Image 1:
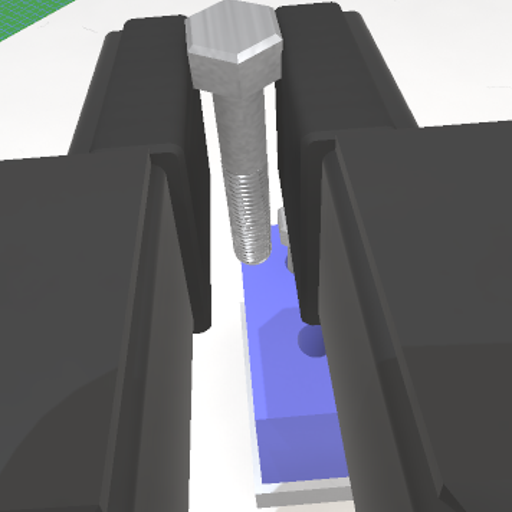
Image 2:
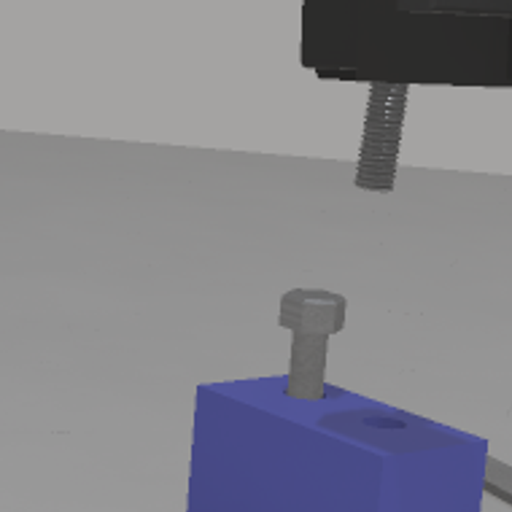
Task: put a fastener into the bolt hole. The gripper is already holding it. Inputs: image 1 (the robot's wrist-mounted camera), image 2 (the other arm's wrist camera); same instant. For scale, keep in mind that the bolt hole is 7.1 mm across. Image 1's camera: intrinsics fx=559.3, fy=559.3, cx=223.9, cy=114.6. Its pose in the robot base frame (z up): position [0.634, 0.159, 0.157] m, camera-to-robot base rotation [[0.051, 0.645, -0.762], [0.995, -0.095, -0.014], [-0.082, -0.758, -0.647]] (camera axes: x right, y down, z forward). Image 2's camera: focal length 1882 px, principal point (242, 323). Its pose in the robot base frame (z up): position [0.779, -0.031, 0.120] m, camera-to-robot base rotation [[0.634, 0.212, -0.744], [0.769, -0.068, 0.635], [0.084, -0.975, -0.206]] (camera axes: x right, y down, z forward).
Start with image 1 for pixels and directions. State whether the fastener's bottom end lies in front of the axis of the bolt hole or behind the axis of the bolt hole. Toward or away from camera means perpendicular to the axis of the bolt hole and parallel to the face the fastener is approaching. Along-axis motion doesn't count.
in front
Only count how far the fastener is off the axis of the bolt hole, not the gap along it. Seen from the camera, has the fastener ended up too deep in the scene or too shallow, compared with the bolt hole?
Too shallow
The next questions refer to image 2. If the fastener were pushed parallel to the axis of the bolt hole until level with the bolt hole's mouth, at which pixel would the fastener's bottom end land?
(348, 437)
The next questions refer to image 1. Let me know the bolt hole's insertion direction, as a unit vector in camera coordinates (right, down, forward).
[0.08, 0.76, 0.65]
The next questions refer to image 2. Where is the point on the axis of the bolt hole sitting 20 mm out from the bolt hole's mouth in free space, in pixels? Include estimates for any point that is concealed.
(397, 297)
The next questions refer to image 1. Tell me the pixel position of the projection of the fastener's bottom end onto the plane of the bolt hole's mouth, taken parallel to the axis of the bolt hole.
(262, 364)
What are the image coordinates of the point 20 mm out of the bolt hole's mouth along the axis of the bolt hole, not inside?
(317, 285)
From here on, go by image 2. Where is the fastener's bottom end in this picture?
(373, 187)
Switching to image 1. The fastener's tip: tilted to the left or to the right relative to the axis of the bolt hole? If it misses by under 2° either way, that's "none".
none
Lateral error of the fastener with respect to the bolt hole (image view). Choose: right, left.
Left
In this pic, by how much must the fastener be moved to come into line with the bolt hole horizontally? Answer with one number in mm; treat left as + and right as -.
-10.6 mm
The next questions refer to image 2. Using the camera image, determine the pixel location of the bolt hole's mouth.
(384, 422)
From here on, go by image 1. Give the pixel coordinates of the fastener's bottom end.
(252, 249)
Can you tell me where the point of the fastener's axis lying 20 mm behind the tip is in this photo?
(245, 167)
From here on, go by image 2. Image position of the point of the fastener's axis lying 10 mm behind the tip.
(384, 120)
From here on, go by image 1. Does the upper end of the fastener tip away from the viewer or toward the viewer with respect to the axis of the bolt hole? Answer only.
toward
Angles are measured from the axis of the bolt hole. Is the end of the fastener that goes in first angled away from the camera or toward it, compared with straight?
away
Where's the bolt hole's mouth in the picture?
(314, 340)
